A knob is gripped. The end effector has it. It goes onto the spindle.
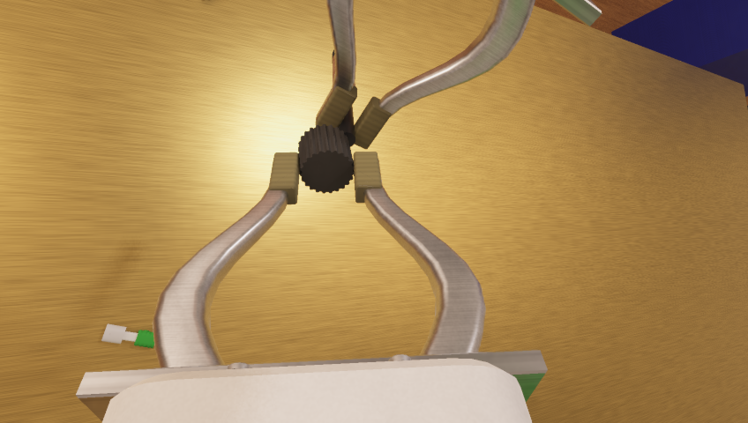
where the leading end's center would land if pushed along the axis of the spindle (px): (324, 142)
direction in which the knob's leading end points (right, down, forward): [-0.16, -0.68, 0.71]

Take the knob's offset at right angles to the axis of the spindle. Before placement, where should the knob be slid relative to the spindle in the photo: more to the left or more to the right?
It should be slid more to the right.

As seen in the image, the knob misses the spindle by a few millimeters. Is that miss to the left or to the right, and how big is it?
To the left, 9.7 mm

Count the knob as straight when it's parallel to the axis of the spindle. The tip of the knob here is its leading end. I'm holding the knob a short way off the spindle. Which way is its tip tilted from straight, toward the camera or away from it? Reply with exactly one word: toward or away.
toward

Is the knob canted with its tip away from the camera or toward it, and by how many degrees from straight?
Tip toward the camera, 6°
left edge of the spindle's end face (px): (338, 140)

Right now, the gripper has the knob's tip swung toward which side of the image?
Left
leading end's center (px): (323, 146)
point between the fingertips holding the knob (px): (326, 160)
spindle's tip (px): (346, 140)
